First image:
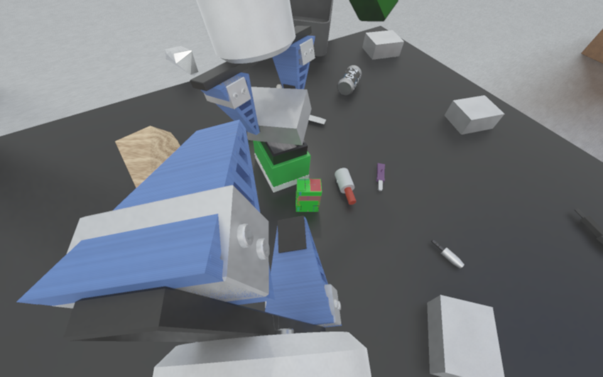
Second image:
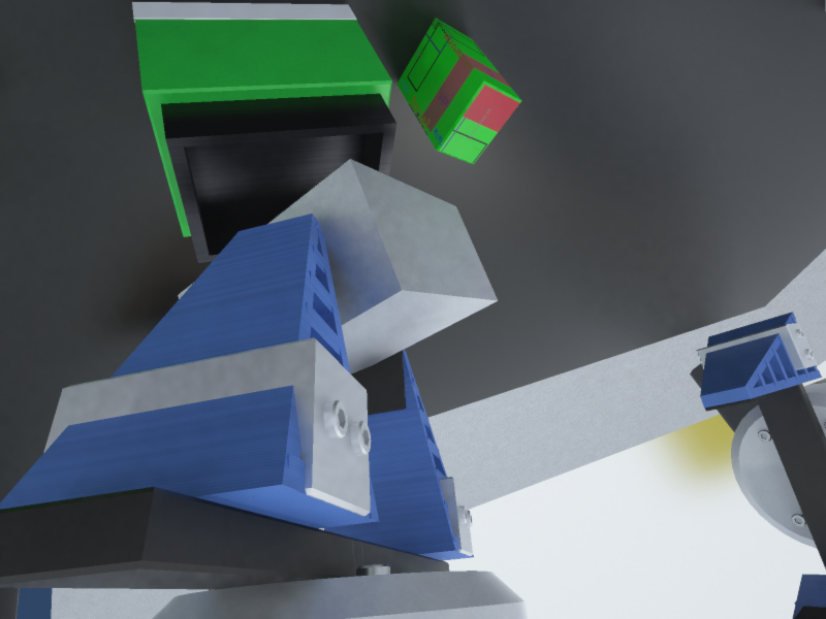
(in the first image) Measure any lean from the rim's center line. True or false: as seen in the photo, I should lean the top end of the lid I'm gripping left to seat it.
False
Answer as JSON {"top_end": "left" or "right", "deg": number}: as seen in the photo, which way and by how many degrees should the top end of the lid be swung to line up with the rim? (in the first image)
{"top_end": "right", "deg": 14}
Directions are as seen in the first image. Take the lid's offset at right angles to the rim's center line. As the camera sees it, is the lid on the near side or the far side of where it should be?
the near side
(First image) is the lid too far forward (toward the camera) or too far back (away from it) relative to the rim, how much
too far forward, 3.9 mm
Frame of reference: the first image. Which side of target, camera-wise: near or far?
Near.
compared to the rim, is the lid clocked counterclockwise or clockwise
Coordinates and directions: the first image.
counterclockwise
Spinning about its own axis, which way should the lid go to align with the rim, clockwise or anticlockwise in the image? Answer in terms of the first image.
It should go clockwise.
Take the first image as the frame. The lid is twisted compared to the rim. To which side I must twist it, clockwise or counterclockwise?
Clockwise
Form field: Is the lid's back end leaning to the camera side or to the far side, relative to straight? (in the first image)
The back end leans 11° to the camera side.
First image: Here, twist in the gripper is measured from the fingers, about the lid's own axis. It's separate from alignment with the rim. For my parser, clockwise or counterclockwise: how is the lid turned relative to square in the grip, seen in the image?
counterclockwise
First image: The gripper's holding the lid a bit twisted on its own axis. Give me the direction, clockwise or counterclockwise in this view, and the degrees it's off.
Counterclockwise, 24°
